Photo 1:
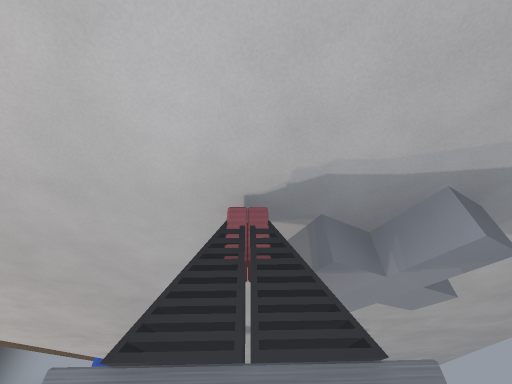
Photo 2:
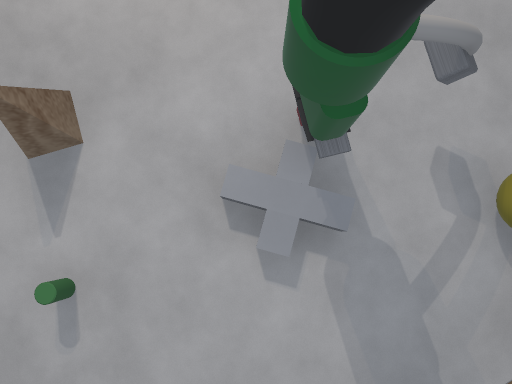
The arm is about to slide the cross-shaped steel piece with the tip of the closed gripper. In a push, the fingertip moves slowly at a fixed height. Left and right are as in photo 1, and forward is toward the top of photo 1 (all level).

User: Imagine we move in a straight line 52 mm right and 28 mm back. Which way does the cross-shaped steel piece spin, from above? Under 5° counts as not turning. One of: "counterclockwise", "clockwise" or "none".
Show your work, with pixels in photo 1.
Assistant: The push goes from [247, 220] to [348, 249].
In photo 1, it goes mostly right.
The center of mass is at [373, 269]. Projected to the push's height, it's at [369, 258].
The push's line passes through the center of mass.
Pushing right, through the center of mass, slides it with almost no turn.
Answer: none

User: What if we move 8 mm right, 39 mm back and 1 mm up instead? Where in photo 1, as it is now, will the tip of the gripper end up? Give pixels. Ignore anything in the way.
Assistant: [264, 262]

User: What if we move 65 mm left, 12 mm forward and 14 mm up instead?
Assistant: [60, 236]

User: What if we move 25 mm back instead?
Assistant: [249, 248]

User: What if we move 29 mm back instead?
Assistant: [249, 252]
